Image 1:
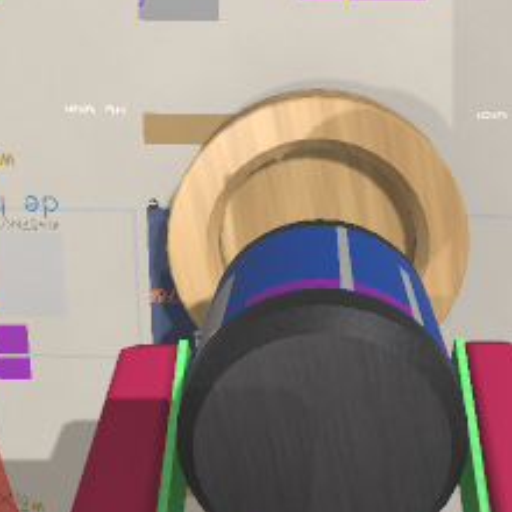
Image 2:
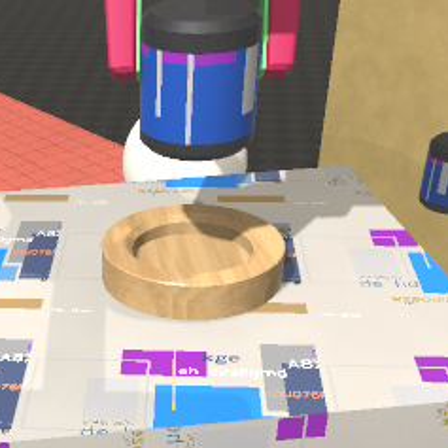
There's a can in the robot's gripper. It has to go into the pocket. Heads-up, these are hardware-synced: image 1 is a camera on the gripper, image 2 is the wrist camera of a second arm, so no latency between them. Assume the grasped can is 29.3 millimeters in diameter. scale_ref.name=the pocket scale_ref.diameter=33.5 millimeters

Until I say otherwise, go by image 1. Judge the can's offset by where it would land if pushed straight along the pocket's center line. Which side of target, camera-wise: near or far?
Far.
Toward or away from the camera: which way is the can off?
Away from the camera
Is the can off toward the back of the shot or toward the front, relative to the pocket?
Toward the back
